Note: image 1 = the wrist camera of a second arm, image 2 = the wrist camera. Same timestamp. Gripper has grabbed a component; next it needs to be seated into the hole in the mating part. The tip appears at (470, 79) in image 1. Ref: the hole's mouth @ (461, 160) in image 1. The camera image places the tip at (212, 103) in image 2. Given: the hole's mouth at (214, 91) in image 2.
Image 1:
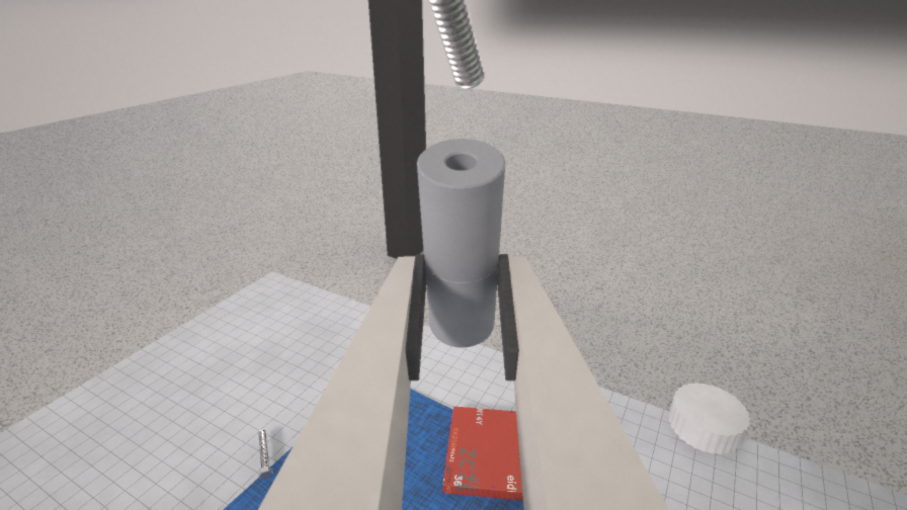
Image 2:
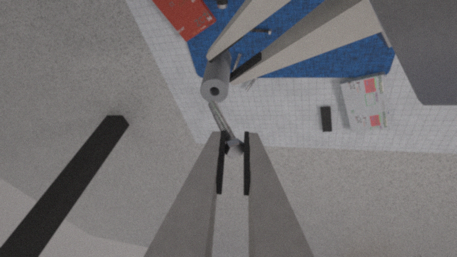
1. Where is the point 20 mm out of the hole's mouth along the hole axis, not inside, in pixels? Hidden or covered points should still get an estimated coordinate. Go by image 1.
(460, 72)

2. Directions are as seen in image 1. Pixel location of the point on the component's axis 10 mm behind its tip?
(457, 33)

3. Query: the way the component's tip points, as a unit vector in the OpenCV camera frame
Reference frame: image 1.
[0.25, 0.49, 0.83]

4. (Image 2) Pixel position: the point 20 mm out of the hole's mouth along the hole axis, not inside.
(211, 108)

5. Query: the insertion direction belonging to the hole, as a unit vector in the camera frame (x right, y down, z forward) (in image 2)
[0.04, -0.63, 0.77]

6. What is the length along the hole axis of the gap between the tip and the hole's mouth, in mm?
20 mm

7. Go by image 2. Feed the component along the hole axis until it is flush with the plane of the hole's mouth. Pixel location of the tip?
(215, 87)

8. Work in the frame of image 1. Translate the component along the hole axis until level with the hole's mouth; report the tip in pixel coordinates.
(469, 167)

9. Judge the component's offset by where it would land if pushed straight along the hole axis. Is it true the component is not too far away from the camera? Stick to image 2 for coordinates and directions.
Yes

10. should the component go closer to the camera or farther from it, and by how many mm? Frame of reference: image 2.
farther from the camera, 3 mm

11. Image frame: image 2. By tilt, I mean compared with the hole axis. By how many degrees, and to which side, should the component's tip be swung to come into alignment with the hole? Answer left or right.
20 degrees, right
